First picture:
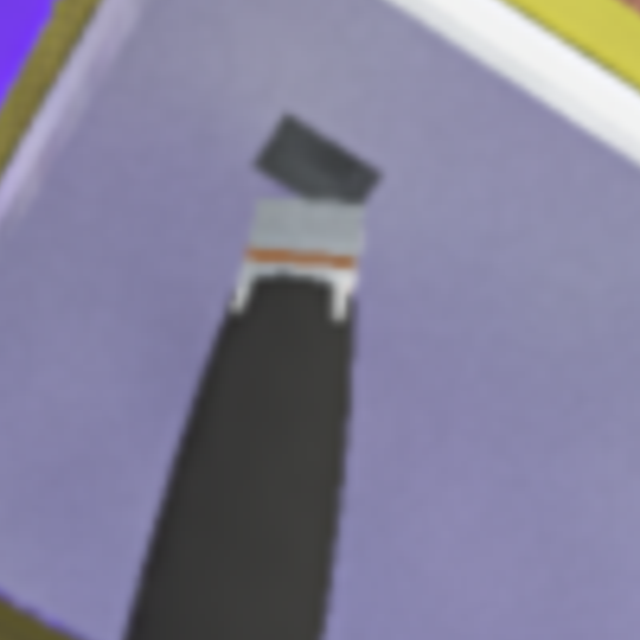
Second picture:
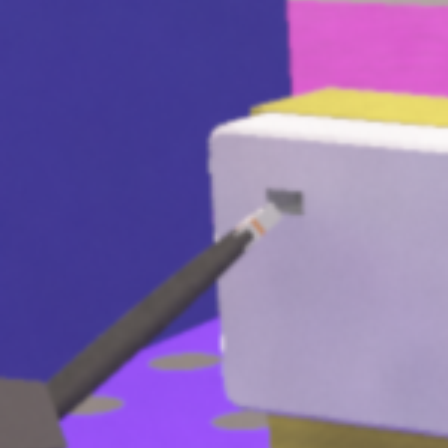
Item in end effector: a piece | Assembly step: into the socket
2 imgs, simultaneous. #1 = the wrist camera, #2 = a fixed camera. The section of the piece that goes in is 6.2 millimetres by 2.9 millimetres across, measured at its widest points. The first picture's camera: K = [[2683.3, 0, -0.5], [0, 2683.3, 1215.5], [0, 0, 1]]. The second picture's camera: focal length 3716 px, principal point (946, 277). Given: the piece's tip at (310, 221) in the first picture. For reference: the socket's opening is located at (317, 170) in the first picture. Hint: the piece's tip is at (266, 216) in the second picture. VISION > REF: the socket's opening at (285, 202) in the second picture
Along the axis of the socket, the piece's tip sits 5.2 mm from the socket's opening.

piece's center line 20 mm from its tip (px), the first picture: (263, 443)
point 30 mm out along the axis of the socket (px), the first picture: (331, 366)
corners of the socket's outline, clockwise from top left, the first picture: (285, 111), (384, 173), (348, 227), (251, 166)
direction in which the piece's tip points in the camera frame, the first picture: [0.19, -0.81, 0.55]
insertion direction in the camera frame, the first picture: [0.07, -0.64, 0.77]
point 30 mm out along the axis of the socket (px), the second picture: (160, 239)
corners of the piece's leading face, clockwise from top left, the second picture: (248, 216), (272, 201), (283, 216), (259, 231)
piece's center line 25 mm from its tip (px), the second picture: (173, 297)
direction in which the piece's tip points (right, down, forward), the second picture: [0.41, -0.49, 0.77]
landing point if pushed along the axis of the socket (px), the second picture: (286, 210)
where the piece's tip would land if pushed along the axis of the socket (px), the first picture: (308, 191)
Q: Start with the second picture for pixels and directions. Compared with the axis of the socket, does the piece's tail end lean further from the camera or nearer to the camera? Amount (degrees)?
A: 4° further
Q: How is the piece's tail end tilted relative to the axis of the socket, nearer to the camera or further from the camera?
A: further
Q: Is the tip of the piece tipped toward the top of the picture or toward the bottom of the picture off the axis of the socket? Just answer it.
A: up
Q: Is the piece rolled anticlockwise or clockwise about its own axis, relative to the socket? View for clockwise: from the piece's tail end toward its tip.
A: anticlockwise
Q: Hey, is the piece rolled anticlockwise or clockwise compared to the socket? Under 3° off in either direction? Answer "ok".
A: anticlockwise
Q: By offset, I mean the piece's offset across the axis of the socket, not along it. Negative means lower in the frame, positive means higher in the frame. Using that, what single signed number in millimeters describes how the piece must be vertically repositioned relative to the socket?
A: +1.3 mm
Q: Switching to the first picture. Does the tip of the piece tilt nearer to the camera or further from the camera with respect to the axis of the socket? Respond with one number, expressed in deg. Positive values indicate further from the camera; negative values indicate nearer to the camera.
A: -15
